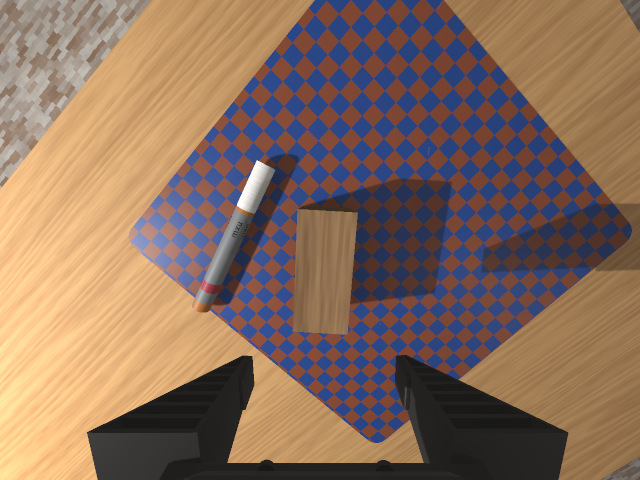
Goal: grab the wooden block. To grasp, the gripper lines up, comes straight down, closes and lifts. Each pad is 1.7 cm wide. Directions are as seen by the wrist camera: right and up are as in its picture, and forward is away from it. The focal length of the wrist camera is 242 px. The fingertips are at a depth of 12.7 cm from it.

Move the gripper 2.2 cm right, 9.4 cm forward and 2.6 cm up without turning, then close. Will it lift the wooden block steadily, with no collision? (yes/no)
no

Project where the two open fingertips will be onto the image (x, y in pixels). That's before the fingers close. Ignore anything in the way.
[306, 286] and [387, 285]

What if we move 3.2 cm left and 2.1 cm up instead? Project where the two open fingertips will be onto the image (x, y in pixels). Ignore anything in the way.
[192, 329] and [333, 329]

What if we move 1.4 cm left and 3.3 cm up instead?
[226, 306] and [367, 305]
